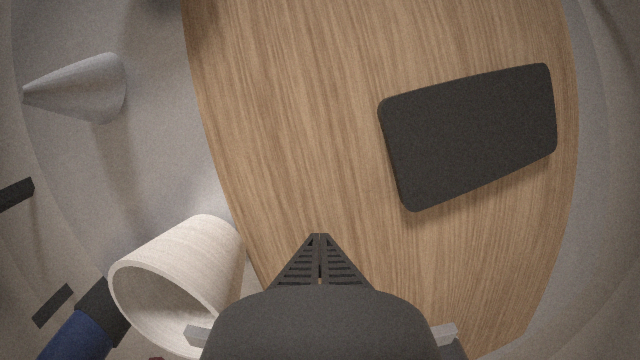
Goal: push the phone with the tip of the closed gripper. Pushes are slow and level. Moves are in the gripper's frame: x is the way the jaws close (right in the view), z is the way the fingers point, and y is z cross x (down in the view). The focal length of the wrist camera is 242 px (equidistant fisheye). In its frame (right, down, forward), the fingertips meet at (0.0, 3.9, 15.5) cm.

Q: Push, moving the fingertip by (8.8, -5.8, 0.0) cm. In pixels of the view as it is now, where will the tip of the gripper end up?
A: (456, 152)

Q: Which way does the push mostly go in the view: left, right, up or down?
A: right

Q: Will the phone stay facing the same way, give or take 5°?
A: Yes
